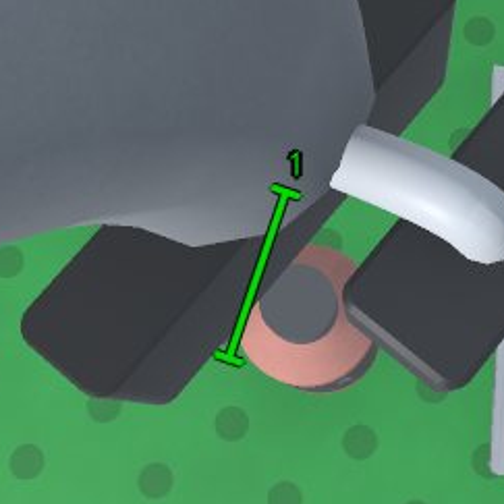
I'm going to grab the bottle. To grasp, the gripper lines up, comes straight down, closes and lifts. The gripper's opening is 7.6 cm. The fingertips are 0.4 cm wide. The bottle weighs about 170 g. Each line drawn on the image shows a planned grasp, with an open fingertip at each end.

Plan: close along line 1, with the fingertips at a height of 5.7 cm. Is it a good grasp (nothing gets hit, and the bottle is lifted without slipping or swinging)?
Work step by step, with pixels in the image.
Open fingertips: (228, 358) and (285, 191)
Way in: clear.
The fingers overlap it by 2.6 cm from their tips.
They only catch its edge, so the first finger pushes it aside.
Answer: No.
